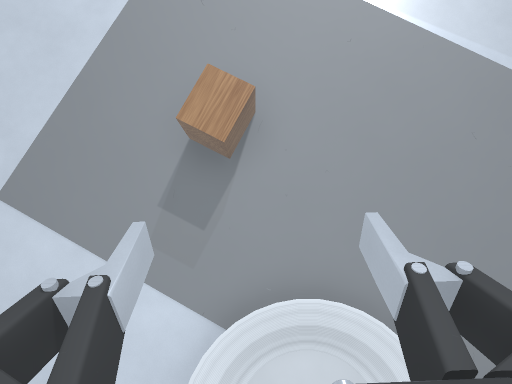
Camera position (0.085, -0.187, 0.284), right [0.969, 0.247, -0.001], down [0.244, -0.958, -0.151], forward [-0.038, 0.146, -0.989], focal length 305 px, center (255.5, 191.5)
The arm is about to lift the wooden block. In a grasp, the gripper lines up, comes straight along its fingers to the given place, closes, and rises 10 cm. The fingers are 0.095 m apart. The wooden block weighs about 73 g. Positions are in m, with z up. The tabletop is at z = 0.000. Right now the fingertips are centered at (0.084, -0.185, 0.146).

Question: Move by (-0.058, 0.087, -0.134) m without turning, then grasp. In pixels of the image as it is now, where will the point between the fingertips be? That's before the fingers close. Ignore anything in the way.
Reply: (219, 129)

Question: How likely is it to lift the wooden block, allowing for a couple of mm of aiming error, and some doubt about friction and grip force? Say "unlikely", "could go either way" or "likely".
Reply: likely

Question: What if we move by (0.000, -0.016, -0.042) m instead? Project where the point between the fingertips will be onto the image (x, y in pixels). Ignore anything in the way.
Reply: (249, 262)

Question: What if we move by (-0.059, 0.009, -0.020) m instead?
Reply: (151, 190)

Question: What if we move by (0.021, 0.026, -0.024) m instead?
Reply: (305, 196)

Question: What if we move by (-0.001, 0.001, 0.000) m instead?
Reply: (254, 232)

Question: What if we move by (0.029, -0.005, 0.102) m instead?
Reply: (498, 330)

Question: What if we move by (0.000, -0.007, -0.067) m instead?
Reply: (253, 245)

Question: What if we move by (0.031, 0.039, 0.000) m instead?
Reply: (342, 169)

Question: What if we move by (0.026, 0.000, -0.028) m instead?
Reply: (303, 247)
